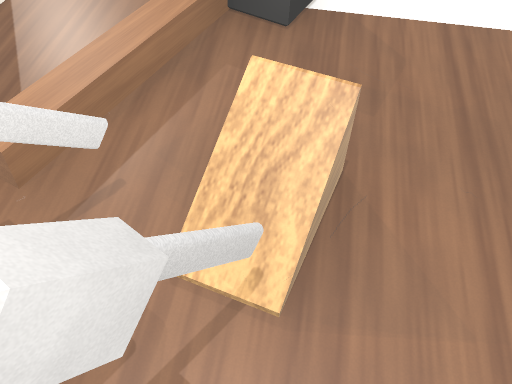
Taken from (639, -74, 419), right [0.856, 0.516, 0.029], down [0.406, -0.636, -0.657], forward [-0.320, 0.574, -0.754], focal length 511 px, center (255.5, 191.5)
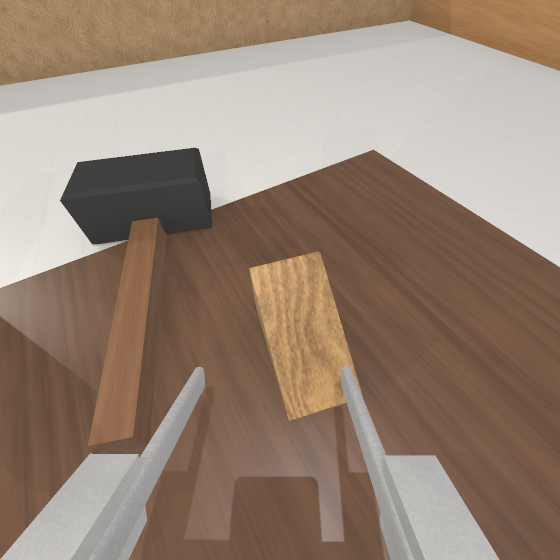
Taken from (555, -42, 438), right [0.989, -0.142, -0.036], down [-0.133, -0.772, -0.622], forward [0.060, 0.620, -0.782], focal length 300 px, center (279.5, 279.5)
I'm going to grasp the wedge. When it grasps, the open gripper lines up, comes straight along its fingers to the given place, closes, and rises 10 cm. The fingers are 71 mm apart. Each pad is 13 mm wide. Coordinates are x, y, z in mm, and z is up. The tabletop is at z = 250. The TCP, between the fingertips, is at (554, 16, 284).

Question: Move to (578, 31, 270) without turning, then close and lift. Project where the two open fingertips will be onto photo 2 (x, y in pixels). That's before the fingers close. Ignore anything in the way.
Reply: (250, 355) and (370, 354)

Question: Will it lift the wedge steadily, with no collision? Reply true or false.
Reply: false

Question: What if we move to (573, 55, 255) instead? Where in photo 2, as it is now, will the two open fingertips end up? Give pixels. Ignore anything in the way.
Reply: (242, 332) and (347, 331)
